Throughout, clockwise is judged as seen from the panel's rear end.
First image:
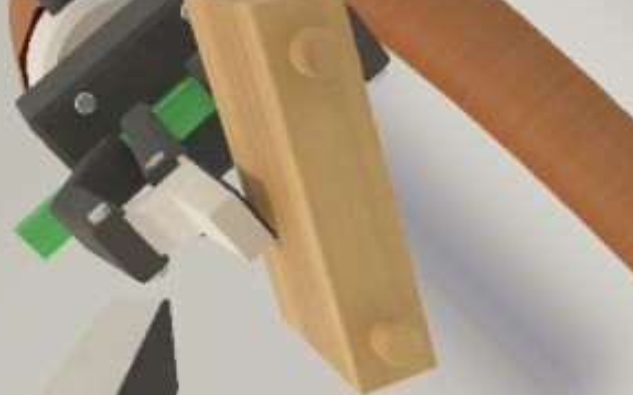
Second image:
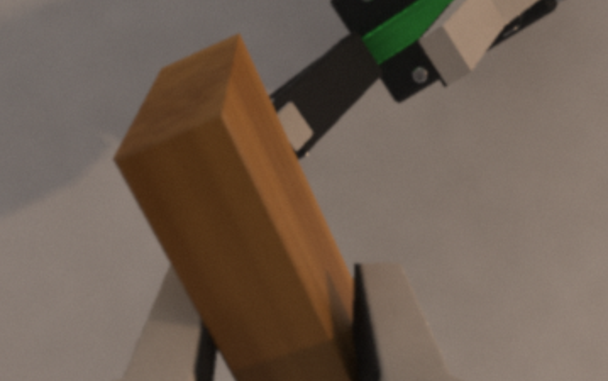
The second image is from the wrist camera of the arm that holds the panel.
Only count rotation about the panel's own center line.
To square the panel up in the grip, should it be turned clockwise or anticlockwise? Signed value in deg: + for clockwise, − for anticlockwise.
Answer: 24
